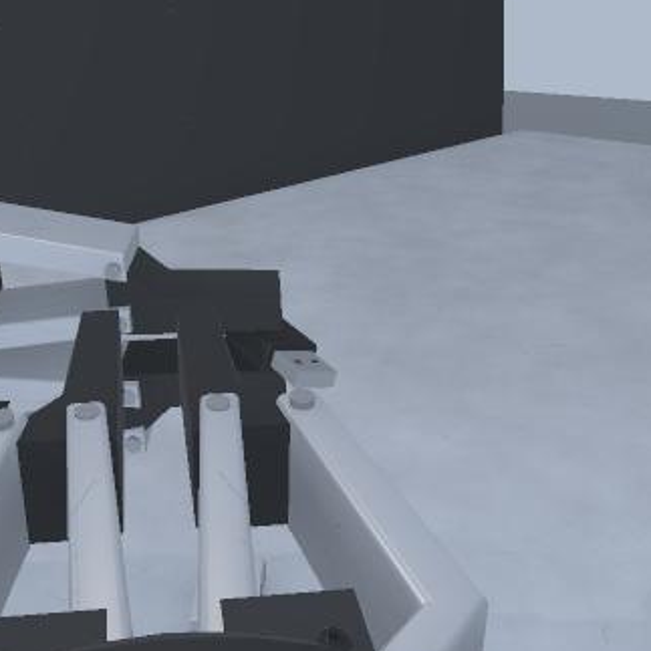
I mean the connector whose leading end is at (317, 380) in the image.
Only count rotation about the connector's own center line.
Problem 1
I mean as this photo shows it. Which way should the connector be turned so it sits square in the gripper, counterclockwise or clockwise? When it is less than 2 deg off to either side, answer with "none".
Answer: Counterclockwise
